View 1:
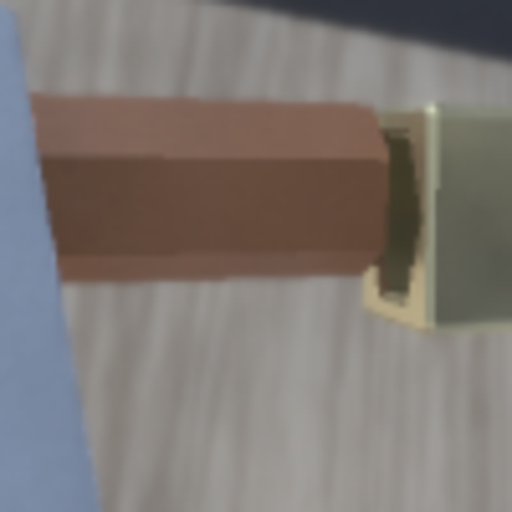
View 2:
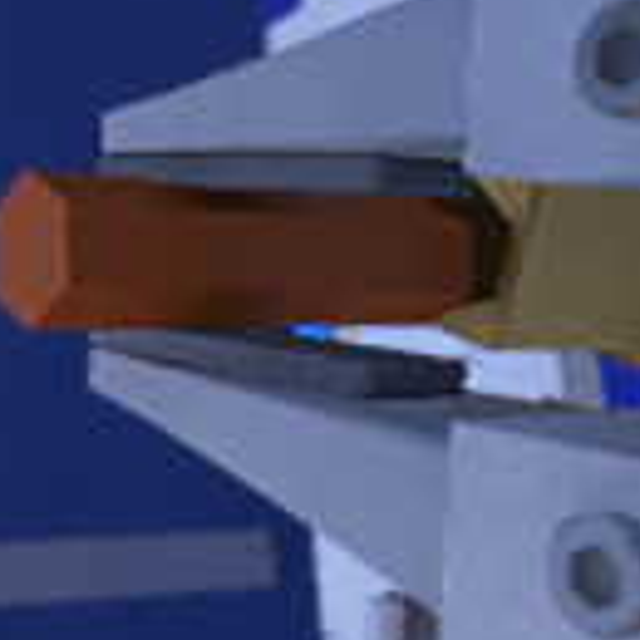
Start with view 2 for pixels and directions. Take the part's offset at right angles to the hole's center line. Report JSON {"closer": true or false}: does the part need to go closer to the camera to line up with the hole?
{"closer": true}
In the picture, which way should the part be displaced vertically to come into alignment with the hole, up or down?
Up
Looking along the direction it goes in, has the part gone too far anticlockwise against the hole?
Yes
